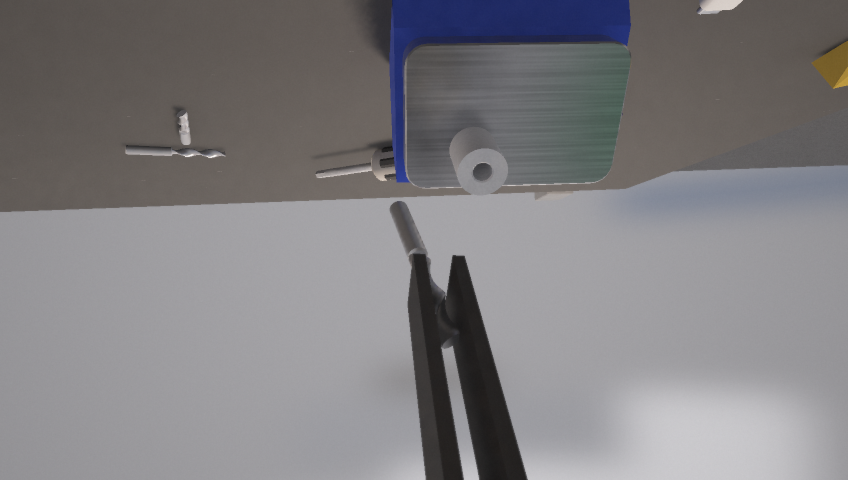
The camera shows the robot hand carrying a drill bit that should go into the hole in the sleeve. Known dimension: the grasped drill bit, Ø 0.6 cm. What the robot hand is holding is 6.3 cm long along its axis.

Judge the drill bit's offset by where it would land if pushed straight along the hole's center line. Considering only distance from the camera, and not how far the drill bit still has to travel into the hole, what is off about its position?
It is too far from the camera
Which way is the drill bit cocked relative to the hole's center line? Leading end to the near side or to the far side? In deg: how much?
near side, 5 degrees
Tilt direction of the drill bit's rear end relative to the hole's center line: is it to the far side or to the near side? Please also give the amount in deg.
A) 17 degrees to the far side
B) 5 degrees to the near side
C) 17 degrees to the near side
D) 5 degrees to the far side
D
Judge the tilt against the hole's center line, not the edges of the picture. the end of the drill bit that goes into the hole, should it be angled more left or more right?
right
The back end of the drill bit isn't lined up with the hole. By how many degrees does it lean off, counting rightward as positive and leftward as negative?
+8°
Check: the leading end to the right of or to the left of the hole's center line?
left
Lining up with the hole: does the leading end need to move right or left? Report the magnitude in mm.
right, 29.4 mm
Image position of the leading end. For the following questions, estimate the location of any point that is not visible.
(398, 208)
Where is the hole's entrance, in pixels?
(482, 172)
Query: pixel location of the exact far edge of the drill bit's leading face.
(399, 213)
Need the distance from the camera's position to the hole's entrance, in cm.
18.5 cm
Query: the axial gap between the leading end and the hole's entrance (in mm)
1.7 mm
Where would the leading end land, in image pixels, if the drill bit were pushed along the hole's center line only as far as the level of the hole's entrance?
(397, 205)
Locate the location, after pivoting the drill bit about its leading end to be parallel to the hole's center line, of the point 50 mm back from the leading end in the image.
(408, 300)
